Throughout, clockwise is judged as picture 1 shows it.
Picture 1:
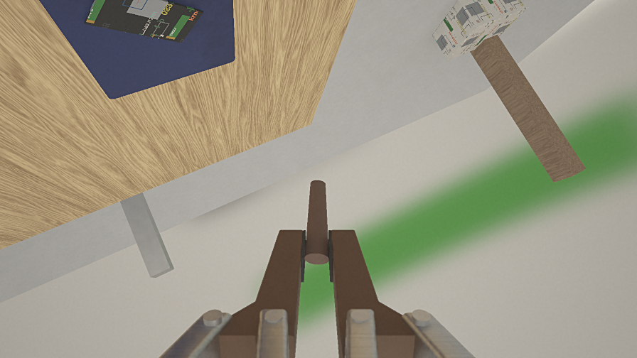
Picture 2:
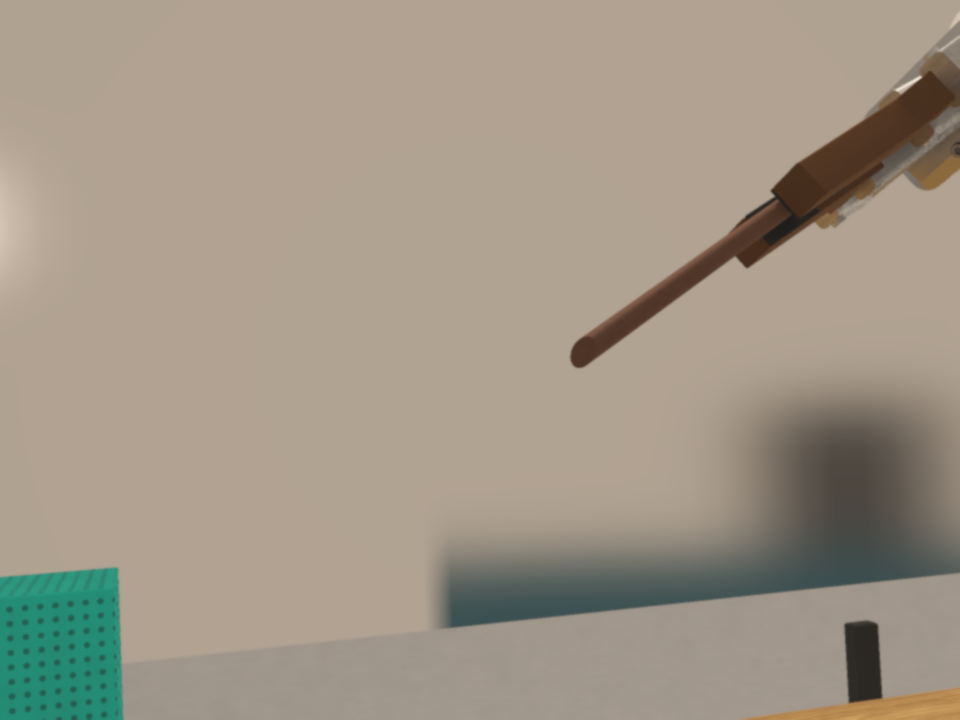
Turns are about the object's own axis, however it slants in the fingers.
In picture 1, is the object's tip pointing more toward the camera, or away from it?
Away
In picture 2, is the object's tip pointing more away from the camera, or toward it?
Toward
